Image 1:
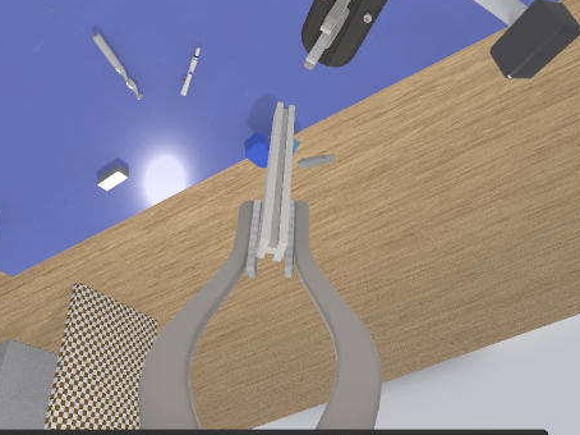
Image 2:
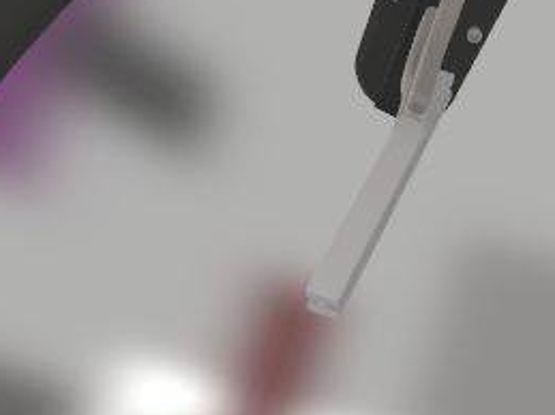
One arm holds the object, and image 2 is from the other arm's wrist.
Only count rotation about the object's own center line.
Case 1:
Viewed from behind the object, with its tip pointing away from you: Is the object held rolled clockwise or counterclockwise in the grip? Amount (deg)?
17 degrees clockwise

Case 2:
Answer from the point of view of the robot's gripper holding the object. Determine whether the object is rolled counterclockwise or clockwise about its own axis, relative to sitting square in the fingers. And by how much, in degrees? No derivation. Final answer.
17 degrees clockwise
